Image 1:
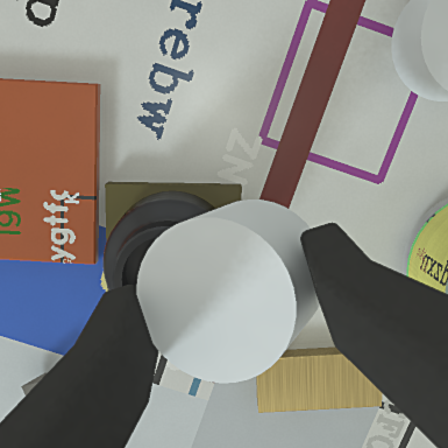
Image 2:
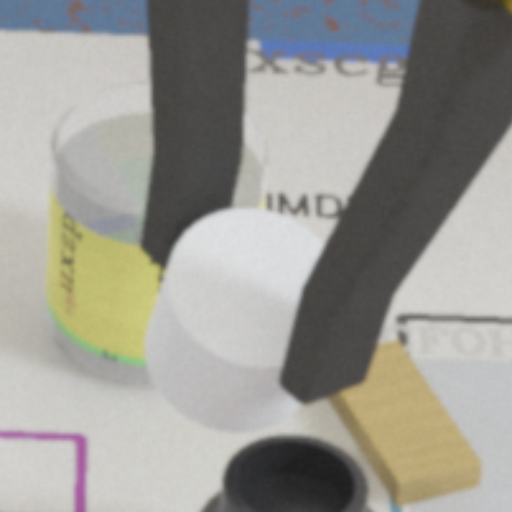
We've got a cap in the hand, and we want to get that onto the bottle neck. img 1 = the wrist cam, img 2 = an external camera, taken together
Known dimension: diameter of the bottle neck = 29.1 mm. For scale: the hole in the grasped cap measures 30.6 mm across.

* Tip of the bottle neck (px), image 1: (166, 280)
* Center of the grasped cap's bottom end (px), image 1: (255, 271)
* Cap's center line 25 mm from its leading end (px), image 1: (218, 298)
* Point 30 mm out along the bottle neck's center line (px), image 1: (157, 315)
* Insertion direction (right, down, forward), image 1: [0.01, -0.26, 0.97]
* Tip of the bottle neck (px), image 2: (295, 482)
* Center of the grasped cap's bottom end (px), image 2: (230, 354)
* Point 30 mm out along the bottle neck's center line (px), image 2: (305, 368)
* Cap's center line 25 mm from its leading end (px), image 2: (252, 295)
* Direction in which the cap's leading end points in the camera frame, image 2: [-0.14, 0.58, 0.80]
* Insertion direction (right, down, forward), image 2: [-0.03, 0.84, 0.54]
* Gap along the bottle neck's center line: 16 mm
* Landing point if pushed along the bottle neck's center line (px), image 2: (226, 412)
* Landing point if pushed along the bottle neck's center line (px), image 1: (251, 256)

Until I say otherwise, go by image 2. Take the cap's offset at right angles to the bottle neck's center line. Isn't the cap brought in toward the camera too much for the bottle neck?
No

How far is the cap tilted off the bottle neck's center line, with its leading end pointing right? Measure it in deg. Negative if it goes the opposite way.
-8

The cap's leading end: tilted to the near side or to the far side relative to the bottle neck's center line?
Far side

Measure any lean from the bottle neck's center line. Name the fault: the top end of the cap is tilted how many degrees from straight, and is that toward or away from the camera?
20 degrees toward the camera

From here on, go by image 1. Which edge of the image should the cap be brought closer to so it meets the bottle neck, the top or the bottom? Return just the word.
bottom

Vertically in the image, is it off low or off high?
High
